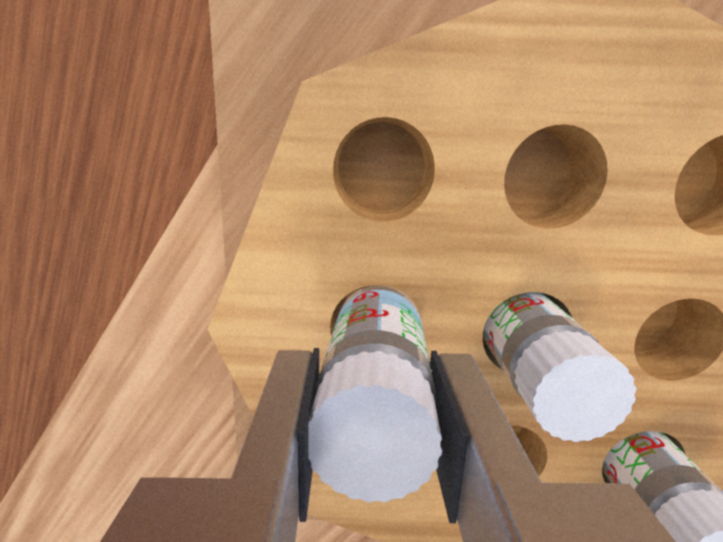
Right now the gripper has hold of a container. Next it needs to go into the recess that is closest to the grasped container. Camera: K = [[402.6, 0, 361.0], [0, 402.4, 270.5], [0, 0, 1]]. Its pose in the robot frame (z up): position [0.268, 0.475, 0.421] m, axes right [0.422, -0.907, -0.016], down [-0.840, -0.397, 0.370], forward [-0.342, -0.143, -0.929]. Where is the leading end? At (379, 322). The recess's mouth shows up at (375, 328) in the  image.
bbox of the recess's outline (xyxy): [330, 285, 420, 368]
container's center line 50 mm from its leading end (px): (373, 429)
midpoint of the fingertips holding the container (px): (373, 385)
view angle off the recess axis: 25 degrees
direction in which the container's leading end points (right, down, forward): [0.06, -0.26, 0.96]
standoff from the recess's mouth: 3.1 mm
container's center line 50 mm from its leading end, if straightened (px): (387, 438)
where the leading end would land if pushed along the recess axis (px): (378, 318)

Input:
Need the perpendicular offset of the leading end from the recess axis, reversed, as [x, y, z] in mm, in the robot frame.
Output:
[-3.5, -0.5, 0.3]

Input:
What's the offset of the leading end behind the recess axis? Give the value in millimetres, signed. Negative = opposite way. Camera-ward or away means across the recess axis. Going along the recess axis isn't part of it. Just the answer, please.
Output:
-3.3

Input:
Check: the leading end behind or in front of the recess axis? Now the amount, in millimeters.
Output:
in front, 3.3 mm

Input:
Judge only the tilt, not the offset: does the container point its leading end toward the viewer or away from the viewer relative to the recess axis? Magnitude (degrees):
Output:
away, 2 degrees

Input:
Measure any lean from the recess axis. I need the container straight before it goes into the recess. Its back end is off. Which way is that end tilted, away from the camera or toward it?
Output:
Toward the camera.

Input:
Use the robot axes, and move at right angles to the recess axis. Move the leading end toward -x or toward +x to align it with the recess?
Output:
-x

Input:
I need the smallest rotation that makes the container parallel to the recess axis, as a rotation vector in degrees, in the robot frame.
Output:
[3, 0, 0]

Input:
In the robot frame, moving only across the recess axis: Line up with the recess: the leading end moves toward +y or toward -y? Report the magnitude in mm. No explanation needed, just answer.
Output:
-y, 0.5 mm

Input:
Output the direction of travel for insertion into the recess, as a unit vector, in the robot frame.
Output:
[-0.08, -0.03, -1.00]

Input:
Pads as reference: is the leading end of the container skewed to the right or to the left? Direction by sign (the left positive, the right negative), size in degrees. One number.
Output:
-5

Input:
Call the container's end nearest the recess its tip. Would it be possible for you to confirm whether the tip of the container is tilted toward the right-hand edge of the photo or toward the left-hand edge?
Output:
It is tilted toward the right-hand edge.

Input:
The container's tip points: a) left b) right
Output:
b
